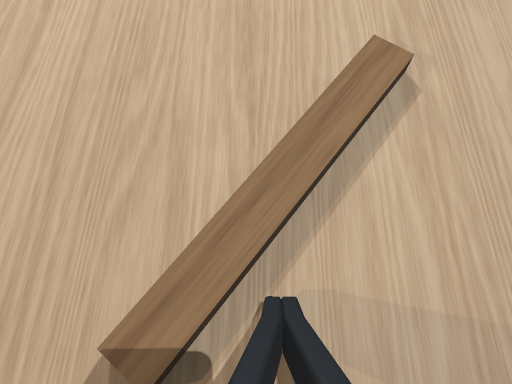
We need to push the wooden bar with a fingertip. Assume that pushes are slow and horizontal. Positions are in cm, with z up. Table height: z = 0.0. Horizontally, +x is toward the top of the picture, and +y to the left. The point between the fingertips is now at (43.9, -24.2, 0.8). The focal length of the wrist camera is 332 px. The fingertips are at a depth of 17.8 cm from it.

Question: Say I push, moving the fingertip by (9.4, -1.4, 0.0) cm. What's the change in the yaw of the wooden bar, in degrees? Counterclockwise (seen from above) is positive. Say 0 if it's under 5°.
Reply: 0

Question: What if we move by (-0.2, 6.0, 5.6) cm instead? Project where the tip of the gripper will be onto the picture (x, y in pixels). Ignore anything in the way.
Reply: (131, 312)
